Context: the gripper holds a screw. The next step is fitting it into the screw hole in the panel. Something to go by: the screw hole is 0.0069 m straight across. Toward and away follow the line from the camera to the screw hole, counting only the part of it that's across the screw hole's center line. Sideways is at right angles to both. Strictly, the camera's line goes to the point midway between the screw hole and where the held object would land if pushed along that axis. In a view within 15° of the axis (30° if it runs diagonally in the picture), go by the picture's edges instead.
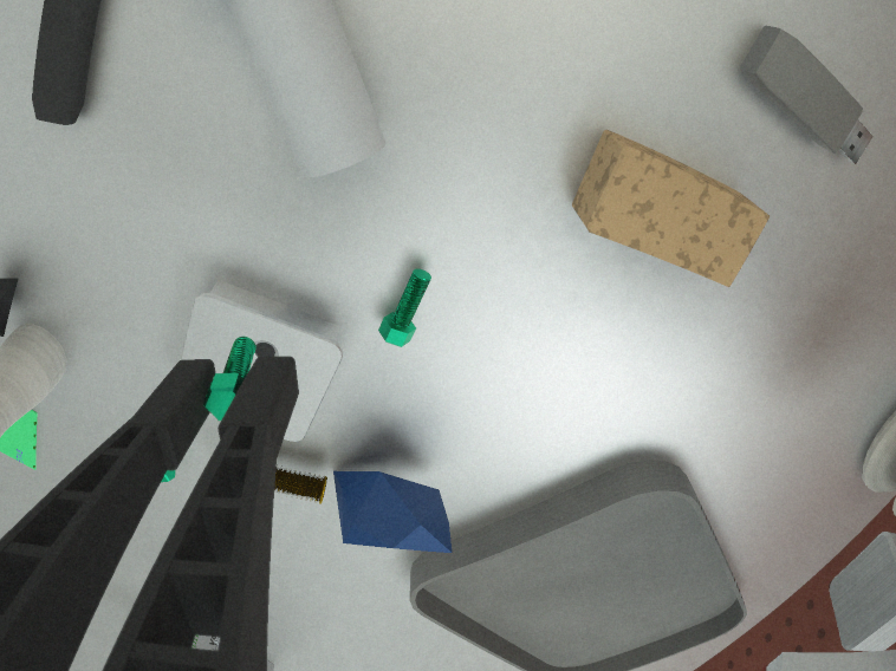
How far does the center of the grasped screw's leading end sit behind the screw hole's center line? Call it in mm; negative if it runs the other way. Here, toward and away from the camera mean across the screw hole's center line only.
-20
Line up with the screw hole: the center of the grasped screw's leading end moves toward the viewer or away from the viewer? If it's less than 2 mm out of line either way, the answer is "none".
Away
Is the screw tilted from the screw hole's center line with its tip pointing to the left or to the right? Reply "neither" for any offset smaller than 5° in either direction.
neither
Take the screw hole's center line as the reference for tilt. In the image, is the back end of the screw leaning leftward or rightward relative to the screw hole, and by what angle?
Rightward, 3°
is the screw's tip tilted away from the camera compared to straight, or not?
yes
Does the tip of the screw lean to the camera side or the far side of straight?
It leans to the far side, by 4°.
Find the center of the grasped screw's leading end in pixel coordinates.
(244,345)
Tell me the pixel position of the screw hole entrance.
(263,353)
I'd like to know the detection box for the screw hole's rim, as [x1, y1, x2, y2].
[253, 343, 274, 361]
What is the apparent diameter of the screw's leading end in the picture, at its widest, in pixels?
23
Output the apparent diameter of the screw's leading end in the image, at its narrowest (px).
18
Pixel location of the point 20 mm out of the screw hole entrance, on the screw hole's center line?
(247,394)
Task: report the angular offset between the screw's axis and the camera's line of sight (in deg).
35
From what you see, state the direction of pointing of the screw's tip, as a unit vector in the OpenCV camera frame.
[-0.06, -0.58, 0.81]
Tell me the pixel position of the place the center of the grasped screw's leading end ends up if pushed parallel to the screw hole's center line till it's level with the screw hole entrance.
(266,296)
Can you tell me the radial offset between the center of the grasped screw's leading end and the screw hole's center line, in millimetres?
20
